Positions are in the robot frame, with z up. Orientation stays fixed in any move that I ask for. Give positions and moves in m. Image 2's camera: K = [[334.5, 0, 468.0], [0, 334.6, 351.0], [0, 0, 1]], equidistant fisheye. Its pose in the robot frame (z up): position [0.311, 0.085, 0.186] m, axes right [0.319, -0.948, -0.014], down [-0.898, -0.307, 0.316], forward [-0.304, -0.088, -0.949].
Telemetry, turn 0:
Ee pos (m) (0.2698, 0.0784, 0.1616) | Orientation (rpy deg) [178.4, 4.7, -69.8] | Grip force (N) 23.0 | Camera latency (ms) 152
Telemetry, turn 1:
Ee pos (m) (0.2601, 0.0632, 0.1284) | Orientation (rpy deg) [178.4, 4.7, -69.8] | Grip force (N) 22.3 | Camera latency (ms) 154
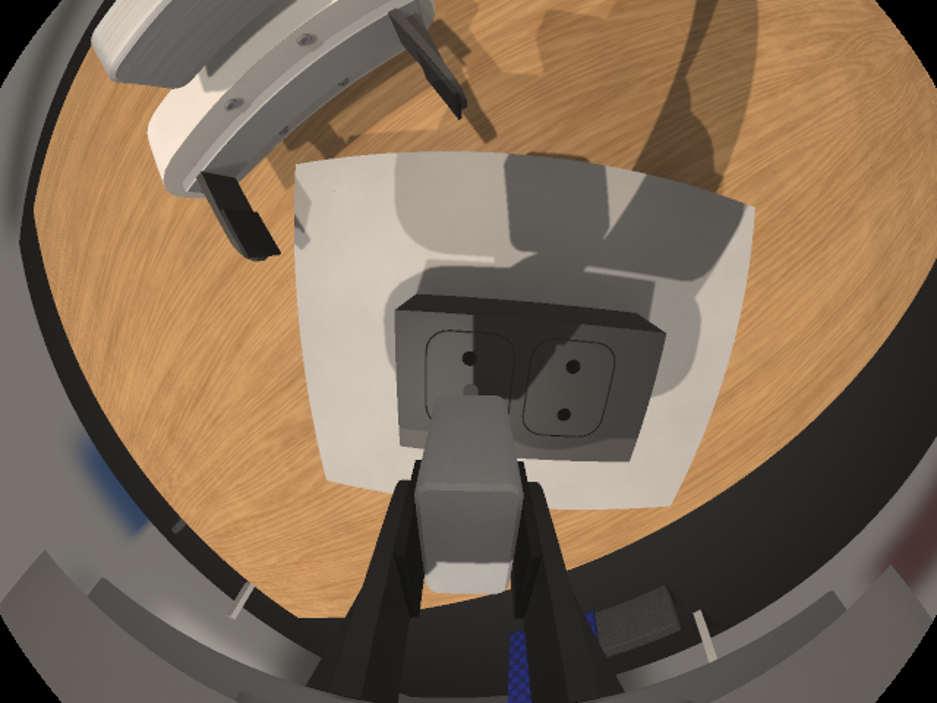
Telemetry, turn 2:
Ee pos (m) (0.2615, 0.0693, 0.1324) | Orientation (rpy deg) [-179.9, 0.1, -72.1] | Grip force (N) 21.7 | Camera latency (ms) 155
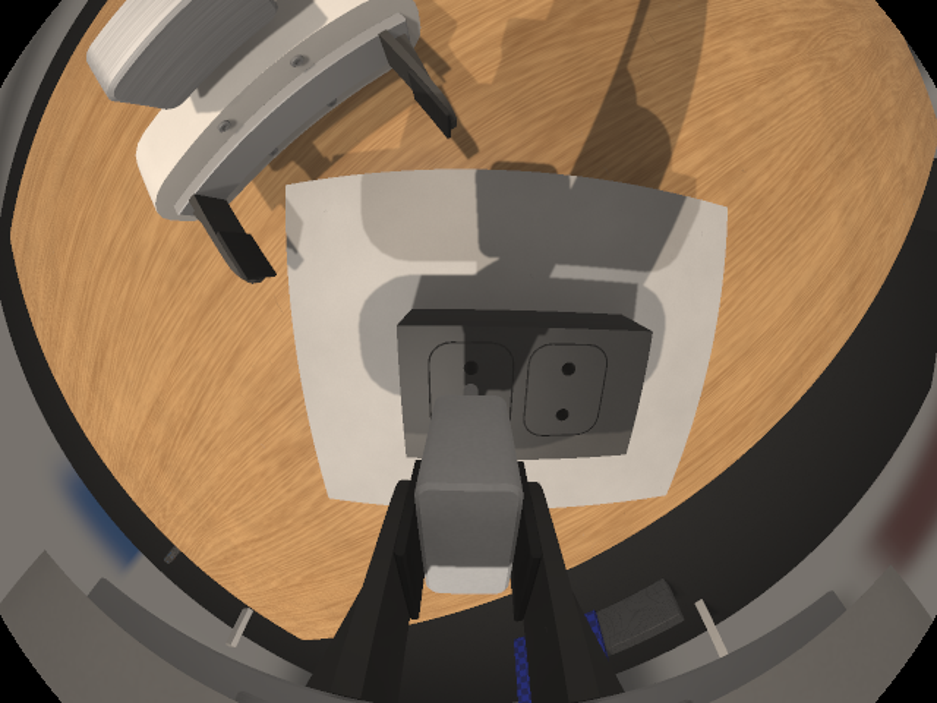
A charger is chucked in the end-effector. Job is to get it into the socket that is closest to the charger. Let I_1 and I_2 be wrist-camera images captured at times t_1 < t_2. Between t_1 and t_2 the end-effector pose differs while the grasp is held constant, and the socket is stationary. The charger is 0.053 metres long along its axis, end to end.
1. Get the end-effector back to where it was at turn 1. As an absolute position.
(0.2601, 0.0632, 0.1284)
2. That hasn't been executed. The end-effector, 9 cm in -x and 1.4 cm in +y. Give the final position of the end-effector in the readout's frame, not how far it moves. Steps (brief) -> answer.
Now at (0.2615, 0.0693, 0.1324)
Move by (-0.0900, 0.0140, 0.0000)
x: 0.2615 - 0.0900 = 0.1715
y: 0.0693 + 0.0140 = 0.0833
z: 0.1324 + 0.0000 = 0.1324
Final answer: (0.1715, 0.0833, 0.1324)
